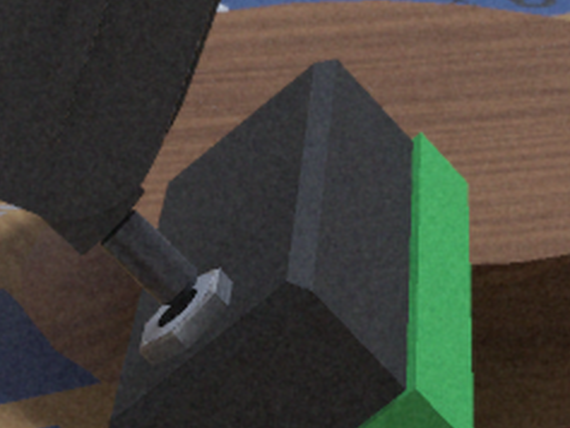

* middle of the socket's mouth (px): [177, 308]
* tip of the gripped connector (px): [185, 292]
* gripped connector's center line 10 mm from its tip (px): [119, 228]
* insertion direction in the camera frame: [0.66, 0.71, 0.25]
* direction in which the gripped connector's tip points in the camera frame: [0.70, 0.70, 0.14]
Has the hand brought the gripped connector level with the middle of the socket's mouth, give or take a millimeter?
yes
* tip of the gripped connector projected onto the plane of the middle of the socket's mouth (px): [187, 295]
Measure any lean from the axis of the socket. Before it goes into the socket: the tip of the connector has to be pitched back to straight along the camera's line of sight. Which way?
Away from the lens
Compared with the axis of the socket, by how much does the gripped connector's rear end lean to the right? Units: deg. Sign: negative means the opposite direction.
-2
